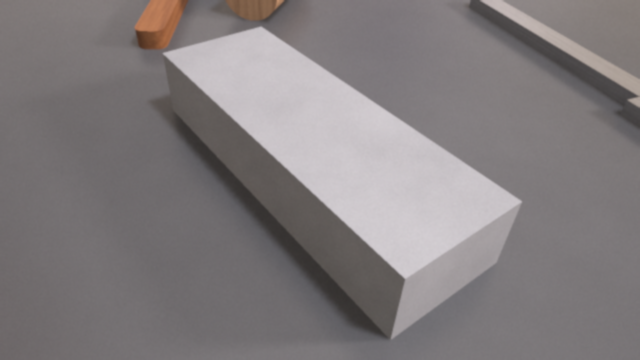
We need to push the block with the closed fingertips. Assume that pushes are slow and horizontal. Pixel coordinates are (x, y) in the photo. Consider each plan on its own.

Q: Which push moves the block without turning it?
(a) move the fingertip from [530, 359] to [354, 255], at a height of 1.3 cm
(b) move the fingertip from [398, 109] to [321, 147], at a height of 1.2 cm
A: (b)

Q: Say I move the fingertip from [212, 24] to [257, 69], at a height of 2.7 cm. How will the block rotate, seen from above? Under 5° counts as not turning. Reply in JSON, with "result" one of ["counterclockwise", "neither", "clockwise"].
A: {"result": "neither"}

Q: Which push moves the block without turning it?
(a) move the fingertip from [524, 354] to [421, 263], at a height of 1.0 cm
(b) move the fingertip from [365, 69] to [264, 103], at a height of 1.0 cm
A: (a)

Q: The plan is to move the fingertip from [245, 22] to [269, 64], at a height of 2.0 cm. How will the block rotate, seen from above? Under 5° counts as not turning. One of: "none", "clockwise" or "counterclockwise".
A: none
